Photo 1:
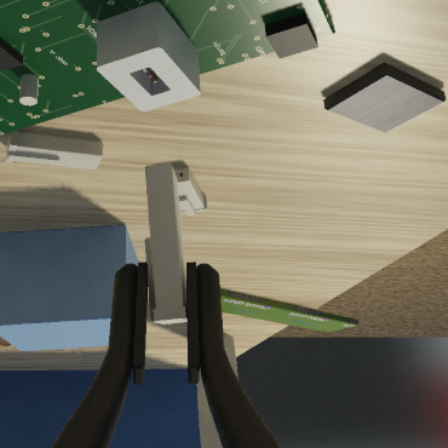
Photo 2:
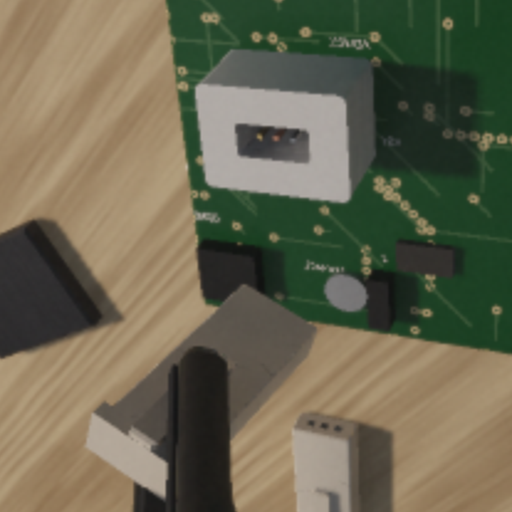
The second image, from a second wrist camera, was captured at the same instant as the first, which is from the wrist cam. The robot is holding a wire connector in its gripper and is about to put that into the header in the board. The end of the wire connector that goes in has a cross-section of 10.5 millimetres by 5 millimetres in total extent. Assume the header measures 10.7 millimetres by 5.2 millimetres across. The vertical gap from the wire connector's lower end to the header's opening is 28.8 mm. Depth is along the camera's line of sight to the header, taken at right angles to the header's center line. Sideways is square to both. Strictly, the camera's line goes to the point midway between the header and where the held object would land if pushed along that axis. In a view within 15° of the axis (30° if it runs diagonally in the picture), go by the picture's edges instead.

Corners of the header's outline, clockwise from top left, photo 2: [234, 122], [308, 130], [310, 164], [237, 156]
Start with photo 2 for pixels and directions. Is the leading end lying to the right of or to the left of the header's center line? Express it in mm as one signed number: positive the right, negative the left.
+13.0
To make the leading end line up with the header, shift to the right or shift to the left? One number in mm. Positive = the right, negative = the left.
-13.0
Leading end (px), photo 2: [276, 318]
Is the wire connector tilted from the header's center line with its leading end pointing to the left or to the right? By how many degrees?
9° right
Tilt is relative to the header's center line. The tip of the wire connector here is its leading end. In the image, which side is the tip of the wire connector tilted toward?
Right
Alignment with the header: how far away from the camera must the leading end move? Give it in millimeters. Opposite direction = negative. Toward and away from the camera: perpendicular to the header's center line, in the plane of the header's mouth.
-0.2
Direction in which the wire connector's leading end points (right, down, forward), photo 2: [0.53, -0.45, 0.71]
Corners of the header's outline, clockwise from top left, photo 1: [128, 73], [149, 66], [171, 90], [151, 96]
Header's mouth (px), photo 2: [272, 143]
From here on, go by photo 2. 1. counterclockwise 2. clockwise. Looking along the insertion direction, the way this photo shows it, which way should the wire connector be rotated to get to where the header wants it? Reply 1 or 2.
1
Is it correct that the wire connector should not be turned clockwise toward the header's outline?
Yes
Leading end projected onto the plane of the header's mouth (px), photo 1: [156, 47]
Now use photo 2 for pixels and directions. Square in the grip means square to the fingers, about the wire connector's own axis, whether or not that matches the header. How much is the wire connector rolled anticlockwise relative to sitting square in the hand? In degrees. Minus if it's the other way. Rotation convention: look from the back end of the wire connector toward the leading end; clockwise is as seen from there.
+6
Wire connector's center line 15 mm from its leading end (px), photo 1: [167, 249]
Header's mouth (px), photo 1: [150, 82]
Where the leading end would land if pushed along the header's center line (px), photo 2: [350, 198]
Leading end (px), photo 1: [161, 171]
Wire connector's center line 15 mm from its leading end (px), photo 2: [206, 389]
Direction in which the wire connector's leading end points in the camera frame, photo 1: [-0.09, -0.96, 0.28]
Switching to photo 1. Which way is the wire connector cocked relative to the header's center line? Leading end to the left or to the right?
Left
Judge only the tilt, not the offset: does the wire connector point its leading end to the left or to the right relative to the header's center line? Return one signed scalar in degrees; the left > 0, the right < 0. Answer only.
+3
